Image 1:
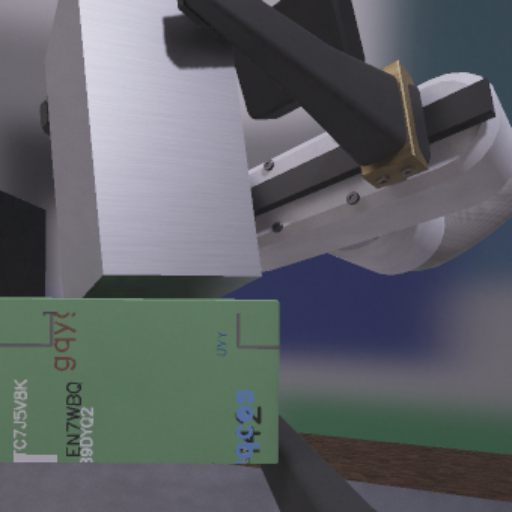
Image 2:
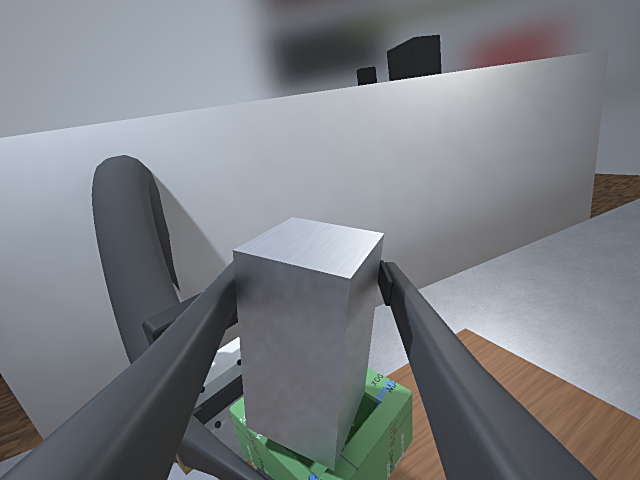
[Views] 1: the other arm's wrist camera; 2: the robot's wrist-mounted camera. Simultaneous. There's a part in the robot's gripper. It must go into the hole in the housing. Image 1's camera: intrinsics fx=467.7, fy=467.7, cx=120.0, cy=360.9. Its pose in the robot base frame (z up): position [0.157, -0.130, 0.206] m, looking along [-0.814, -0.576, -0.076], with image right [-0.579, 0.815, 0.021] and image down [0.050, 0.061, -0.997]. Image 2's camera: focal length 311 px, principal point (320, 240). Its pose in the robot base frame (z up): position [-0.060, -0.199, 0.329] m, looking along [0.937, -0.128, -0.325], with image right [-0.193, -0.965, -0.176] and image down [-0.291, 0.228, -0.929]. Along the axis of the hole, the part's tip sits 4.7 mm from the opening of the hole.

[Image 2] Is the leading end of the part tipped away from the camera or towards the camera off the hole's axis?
away
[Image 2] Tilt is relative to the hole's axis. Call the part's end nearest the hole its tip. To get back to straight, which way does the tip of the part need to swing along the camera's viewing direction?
Toward the camera
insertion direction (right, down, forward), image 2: [0.11, 0.92, 0.37]
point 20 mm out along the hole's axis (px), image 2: (311, 376)
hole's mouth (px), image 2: (316, 409)
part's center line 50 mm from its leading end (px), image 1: (135, 123)
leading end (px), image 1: (153, 298)
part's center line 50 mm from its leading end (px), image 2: (312, 315)
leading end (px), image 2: (309, 408)
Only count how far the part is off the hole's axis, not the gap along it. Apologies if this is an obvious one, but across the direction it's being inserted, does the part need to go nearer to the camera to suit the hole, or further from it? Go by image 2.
further
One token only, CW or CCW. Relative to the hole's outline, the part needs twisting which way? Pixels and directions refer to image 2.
CW
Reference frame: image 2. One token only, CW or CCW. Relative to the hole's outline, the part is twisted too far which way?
CCW
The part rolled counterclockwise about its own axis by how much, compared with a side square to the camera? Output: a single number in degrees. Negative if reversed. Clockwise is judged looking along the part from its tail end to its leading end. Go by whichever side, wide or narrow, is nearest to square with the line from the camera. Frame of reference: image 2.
-24
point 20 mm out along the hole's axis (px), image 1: (139, 240)
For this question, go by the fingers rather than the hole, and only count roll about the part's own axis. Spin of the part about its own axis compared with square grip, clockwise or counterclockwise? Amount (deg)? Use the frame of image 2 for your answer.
clockwise, 24 deg
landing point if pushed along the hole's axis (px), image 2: (310, 415)
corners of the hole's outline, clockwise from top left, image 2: (255, 416), (315, 363), (378, 402), (318, 476)
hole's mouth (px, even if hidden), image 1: (138, 316)
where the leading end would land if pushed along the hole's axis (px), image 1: (153, 316)
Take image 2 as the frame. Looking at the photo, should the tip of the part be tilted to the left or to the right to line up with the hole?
To the right.
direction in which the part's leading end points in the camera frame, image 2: [-0.04, 0.93, 0.38]
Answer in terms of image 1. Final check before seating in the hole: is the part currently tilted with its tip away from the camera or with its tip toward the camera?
It is tilted with its tip 6° toward the camera.
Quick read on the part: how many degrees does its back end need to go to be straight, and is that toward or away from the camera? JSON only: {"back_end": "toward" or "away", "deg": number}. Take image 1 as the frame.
{"back_end": "toward", "deg": 6}
